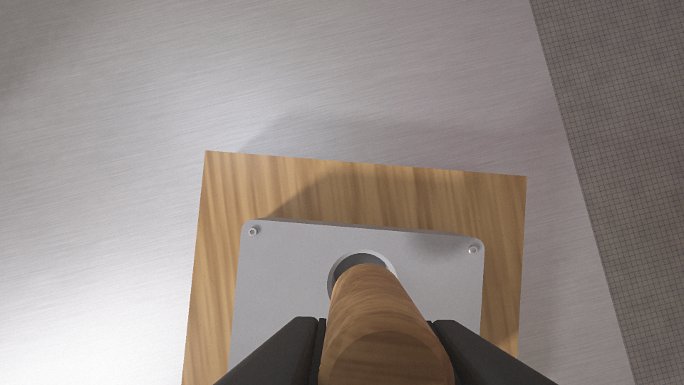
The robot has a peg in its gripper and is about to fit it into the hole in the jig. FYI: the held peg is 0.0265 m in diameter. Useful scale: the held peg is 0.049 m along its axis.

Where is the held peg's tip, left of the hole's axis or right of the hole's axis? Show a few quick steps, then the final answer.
Leading end at (367, 298), hole at (362, 285)
Gap along the axis ≈ 20.0 mm
Pushed straight in, it lands at (363, 282)
Its miss has a component of 1.9 px right
Scale that way ≈ 2.24 px/mm
Offset = 1.9 / 2.24 = 0.8 mm
=> right
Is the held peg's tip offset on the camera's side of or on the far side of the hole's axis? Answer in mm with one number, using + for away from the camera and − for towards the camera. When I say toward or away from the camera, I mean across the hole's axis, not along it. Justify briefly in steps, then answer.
Leading end at (367, 298), hole at (362, 285)
Gap along the axis ≈ 20.0 mm
Pushed straight in, it lands at (363, 282)
Its miss has a component of 2.8 px towards the camera
Scale that way ≈ 2.27 px/mm
Offset = 2.8 / 2.27 = 1.2 mm
=> -1.2
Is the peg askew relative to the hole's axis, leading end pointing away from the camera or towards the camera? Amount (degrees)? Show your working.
Leading end at (367, 298)
30 mm back along its center line: (376, 339)
If it were straight, that would be at (376, 339)
The difference has a component of 0.0 px away from the camera
At about 3.97 px/mm, that's 0.0 / 3.97 = 0.0 mm
Its back end leans asin(0.0 / 30) = 0° that way
=> 0°
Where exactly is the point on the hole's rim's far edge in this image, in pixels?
(369, 316)
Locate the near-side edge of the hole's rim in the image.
(356, 254)
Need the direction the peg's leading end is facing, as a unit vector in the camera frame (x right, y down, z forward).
[0.00, 0.04, 1.00]
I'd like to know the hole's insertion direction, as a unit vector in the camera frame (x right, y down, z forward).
[0.00, 0.04, 1.00]
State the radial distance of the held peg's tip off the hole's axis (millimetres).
1.5 mm
